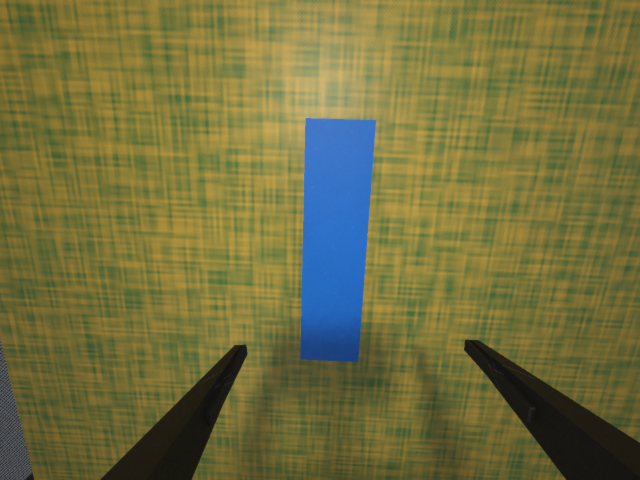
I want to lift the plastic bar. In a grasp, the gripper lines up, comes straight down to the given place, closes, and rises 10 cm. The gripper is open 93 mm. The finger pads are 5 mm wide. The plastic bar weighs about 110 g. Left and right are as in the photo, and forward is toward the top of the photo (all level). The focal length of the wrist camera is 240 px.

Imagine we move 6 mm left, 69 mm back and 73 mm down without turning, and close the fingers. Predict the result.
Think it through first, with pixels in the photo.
Open fingertips: (274, 368) and (392, 366)
Their height above the table: 9 mm
Way in: clear.
Between the pads: nothing. They close 8 mm to the side of it.
Answer: The fingers miss it, and close on air.
